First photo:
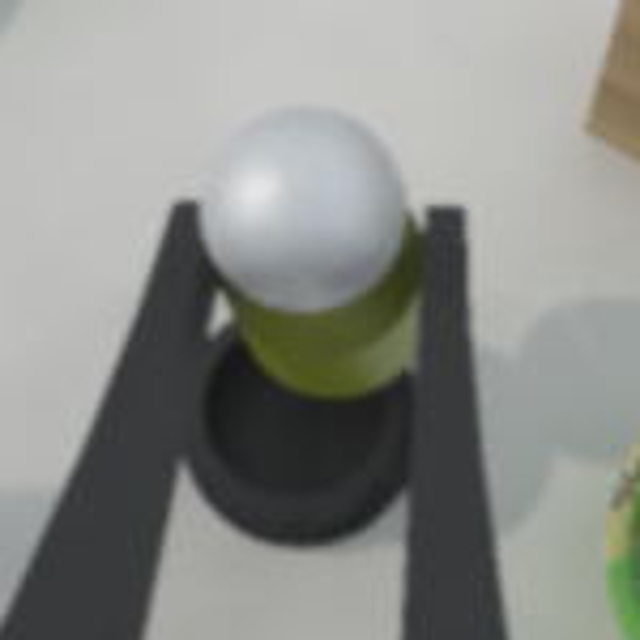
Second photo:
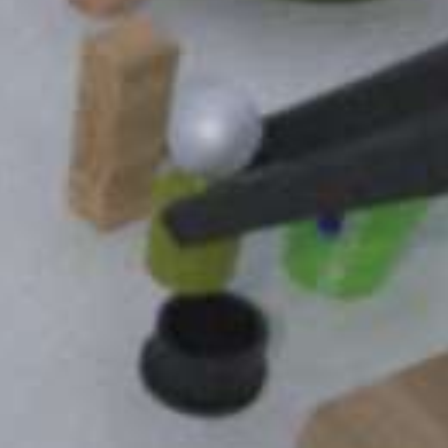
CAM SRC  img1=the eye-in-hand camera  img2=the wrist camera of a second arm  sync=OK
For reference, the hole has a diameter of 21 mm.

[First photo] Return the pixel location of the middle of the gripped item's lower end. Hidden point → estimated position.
[336, 306]
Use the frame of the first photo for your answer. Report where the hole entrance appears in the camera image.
[294, 405]
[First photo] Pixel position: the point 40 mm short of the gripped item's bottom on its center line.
[298, 191]
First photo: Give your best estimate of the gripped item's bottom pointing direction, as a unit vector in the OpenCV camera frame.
[0.01, 0.33, 0.94]
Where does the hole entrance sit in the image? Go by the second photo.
[212, 324]
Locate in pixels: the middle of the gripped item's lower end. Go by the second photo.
[189, 263]
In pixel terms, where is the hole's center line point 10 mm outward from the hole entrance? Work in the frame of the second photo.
[220, 291]
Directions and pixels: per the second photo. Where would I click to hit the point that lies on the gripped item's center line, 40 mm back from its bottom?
[217, 111]
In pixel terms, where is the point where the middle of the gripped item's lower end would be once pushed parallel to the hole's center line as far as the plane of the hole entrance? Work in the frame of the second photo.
[181, 299]
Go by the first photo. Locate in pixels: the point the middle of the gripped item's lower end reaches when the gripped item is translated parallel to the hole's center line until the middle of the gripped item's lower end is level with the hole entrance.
[340, 327]
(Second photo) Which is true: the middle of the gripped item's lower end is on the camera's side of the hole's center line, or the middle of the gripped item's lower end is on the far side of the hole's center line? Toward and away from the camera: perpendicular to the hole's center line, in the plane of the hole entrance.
Far side
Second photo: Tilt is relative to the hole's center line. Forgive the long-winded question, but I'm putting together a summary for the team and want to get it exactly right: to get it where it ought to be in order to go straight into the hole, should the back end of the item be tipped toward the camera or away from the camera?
Away
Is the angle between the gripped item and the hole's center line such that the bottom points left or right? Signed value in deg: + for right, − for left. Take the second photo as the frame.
1
